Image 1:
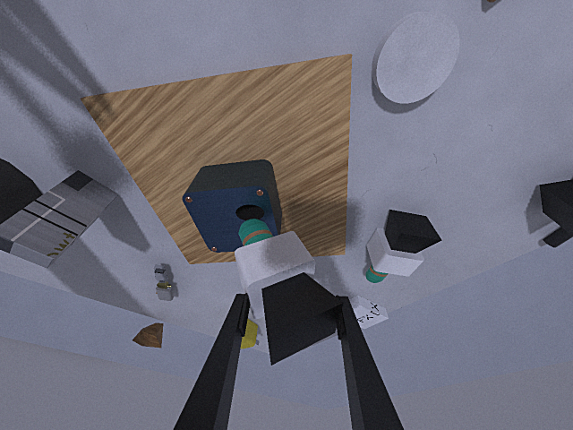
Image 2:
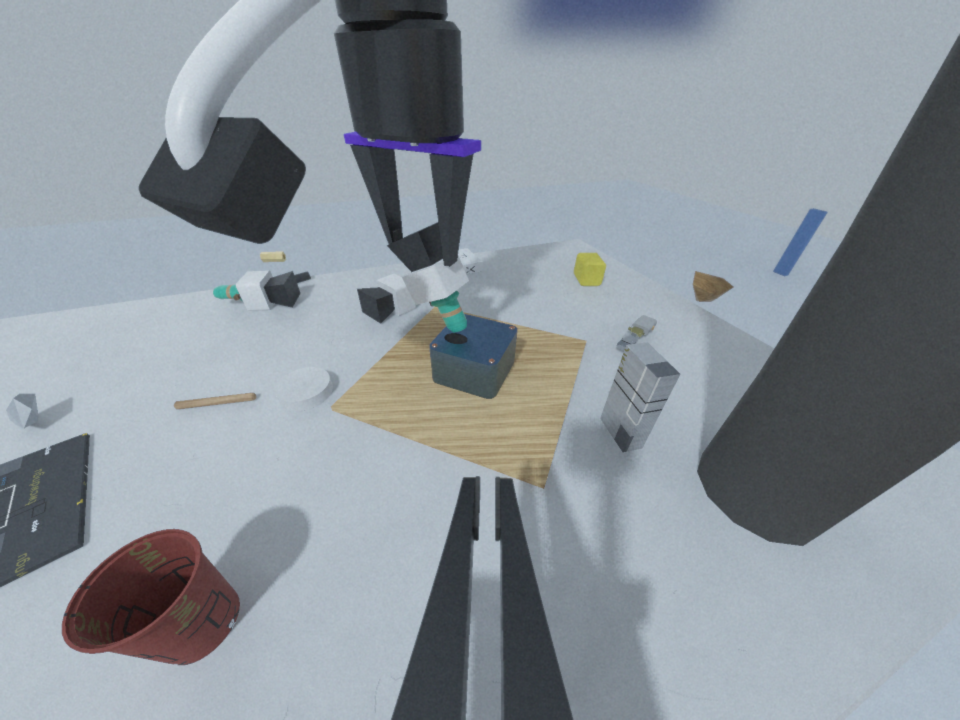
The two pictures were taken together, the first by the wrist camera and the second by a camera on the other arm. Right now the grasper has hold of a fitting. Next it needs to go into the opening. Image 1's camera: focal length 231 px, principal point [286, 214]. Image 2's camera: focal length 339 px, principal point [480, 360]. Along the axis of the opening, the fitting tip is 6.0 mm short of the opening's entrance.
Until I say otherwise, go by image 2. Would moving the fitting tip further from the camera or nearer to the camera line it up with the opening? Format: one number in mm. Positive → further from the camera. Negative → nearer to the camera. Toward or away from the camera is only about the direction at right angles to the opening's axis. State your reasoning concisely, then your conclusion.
Image 2: tip at [459, 328], opening at [455, 338]
Image 1: tip at [250, 225], opening at [250, 213]
Let g be the gap along the axis, d the offset away from image 2's camera, and s the offset to the right in image 2
s ≈ 3.1 mm
In image 2 it looks 8.2 mm out along the axis: 0.82 g + 0.58 d = 8.2
In image 1 it looks 2.5 mm across the axis (right is positive): 0.77 d - 0.64 s = 2.5
Solving: g = 5.9 mm, d = 5.8 mm
=> -5.8

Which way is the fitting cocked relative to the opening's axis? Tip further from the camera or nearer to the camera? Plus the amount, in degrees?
15° nearer

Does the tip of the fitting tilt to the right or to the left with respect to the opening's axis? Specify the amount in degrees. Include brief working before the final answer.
Tip at [459, 328]
50 mm back along its center line: [434, 275]
If it were straight, that would be at [457, 275]
The difference has a component of 24.0 px to the left
At about 1.26 px/mm, that's 24.0 / 1.26 = 19.0 mm
Its tail end leans asin(19.0 / 50) = 22° that way, so its tip points to the right
=> 22° right

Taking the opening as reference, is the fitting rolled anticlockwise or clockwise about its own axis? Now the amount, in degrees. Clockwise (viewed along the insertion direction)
8° clockwise

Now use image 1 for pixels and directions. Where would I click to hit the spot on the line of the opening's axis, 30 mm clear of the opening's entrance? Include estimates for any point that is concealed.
[242, 243]

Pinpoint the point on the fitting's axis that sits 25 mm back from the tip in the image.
[262, 248]

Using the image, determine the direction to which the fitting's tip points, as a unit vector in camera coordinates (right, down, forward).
[-0.42, -0.58, 0.70]

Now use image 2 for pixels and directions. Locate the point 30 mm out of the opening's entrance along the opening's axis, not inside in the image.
[454, 308]

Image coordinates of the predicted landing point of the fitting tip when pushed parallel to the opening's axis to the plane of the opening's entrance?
[459, 334]

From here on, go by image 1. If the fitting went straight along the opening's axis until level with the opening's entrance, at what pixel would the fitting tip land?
[251, 219]
